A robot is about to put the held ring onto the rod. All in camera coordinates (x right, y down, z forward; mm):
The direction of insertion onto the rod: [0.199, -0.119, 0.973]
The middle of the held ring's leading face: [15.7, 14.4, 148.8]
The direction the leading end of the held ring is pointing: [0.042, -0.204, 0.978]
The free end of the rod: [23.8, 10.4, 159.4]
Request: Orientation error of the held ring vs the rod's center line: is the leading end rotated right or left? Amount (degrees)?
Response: 9.0° left

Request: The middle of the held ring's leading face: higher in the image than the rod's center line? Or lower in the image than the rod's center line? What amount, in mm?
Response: 3 mm lower

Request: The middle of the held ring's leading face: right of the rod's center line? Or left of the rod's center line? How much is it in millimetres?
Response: 6 mm left

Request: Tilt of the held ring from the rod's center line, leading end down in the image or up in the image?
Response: Up
